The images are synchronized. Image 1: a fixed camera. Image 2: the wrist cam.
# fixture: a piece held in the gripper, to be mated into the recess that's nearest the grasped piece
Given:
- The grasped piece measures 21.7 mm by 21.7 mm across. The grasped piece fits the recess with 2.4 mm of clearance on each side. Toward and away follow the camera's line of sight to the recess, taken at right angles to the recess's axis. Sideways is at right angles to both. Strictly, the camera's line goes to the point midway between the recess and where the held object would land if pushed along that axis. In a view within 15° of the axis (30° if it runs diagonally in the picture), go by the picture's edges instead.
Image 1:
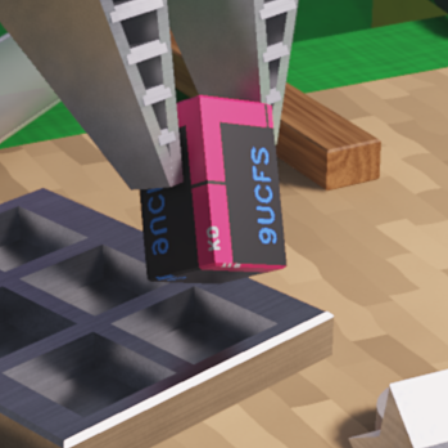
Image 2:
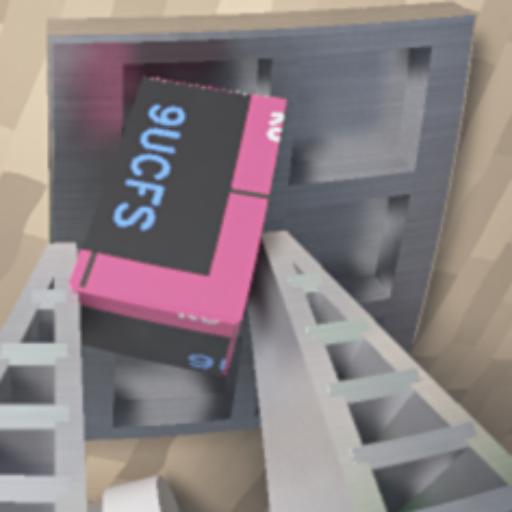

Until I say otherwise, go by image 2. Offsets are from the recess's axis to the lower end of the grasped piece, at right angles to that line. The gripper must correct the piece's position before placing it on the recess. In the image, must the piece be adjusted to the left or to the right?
To the left

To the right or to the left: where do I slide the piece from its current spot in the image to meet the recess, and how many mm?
To the left, 2 mm

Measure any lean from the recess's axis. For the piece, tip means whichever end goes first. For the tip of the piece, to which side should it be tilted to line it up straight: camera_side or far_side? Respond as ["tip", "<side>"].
["tip", "far_side"]

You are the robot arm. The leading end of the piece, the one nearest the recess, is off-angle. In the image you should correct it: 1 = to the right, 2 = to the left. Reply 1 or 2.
2

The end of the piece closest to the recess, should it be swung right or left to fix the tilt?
It should be swung left.

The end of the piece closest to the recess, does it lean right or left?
It leans right.

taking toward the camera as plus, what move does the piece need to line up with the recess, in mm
-6 mm

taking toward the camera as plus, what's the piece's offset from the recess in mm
+6 mm

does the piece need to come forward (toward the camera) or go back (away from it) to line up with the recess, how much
back, 6 mm
